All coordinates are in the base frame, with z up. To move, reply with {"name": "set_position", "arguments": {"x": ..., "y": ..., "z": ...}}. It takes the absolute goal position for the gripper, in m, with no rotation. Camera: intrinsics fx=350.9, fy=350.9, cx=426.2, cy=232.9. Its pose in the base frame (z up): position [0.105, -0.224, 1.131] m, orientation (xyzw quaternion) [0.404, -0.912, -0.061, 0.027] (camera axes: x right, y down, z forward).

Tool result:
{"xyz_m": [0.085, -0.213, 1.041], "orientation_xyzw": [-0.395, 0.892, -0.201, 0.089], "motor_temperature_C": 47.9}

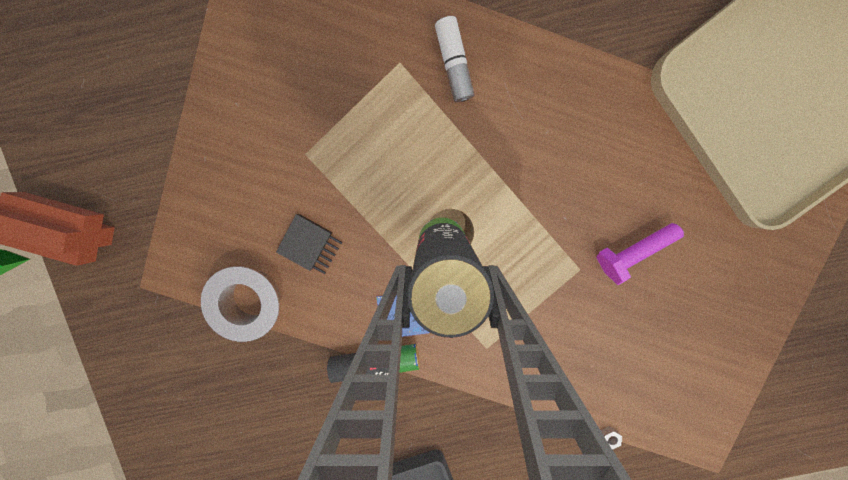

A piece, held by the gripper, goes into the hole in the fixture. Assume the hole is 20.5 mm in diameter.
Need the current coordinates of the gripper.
[0.085, -0.213, 1.041]
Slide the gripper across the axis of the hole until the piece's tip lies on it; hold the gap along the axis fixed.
{"name": "set_position", "arguments": {"x": 0.083, "y": -0.217, "z": 1.041}}
